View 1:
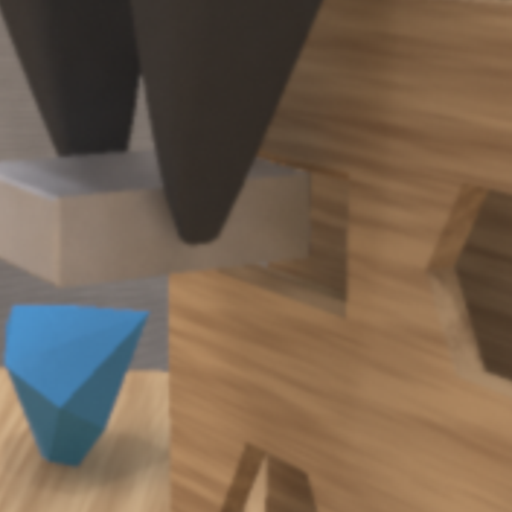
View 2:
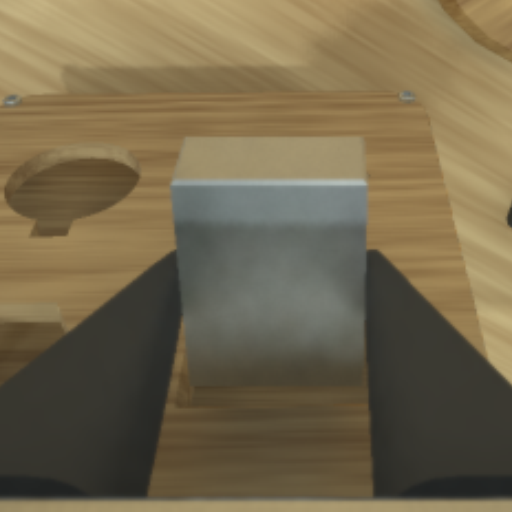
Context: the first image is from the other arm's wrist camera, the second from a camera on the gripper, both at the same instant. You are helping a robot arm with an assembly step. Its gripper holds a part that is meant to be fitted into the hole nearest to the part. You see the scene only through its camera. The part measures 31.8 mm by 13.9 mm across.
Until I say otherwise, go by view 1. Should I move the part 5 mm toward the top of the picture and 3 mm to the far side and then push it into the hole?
No. That move goes the wrong way. Shift the part 5 mm toward the bottom of the picture and 3 mm to the far side. Then push it straight in.
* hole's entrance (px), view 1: (278, 225)
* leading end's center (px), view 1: (261, 198)
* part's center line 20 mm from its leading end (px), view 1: (157, 209)
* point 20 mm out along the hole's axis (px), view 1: (177, 236)
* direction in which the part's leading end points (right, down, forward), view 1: [0.86, -0.13, 0.50]
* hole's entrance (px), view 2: (289, 354)
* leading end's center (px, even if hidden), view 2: (278, 358)
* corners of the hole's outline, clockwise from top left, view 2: (200, 316), (381, 314), (389, 395), (186, 399)
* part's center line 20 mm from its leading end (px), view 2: (275, 277)
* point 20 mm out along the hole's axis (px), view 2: (287, 276)
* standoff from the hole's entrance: 5 mm
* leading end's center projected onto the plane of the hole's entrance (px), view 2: (279, 376)
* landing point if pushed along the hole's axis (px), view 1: (284, 196)
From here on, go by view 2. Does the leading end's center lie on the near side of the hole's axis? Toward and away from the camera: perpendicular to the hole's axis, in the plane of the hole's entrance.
yes
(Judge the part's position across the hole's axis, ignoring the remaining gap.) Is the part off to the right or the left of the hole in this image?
The left
